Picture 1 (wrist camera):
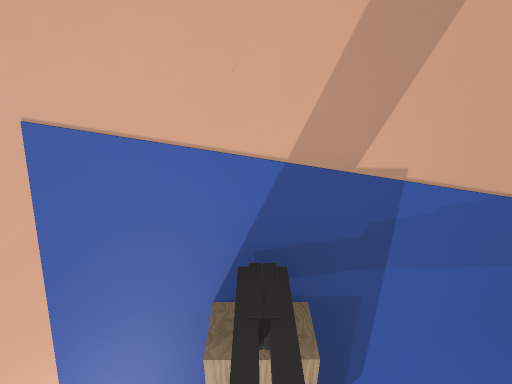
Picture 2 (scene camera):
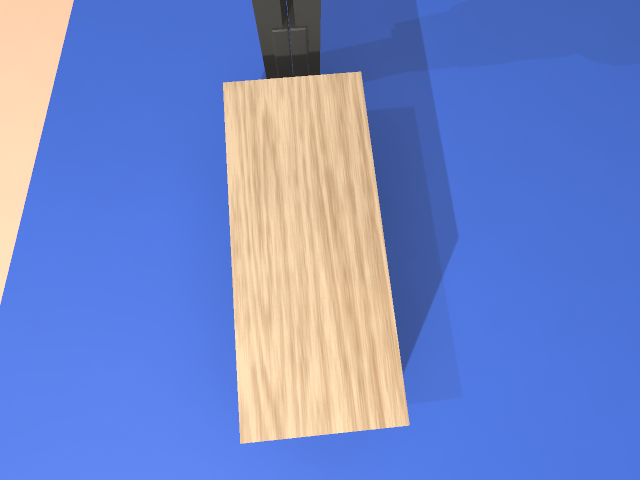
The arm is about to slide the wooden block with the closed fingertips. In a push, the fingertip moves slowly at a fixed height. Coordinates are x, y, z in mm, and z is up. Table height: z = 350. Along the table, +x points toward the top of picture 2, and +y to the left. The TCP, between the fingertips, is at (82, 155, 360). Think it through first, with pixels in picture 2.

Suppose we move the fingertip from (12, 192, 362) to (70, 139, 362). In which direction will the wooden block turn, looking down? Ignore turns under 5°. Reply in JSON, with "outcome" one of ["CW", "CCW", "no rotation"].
Center of mass: (308, 248)
Path: (205, 199) to (326, 83)
Looking along the push, its line passes 49 mm left of the center of mass.
Pushing on the left turns it clockwise.
Answer: {"outcome": "CW"}
